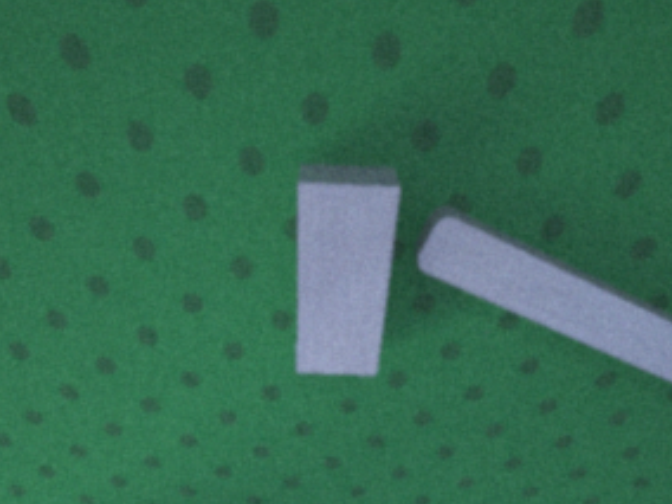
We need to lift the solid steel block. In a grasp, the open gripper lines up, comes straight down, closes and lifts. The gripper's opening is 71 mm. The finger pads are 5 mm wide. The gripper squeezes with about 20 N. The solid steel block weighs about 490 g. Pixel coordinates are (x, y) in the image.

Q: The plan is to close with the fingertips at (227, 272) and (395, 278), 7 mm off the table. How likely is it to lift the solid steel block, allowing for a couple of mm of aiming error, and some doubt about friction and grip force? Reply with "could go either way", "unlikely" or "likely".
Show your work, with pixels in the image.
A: Way in: clear.
The fingers overlap it by 15 mm from their tips.
Width at the pads: 35 mm
Once gripped, the pads press on it head-on.
Weight: about 490 g
Center of mass: (341, 278), 1 mm horizontally from the middle of where it's gripped
The pads can hold that.
Answer: likely
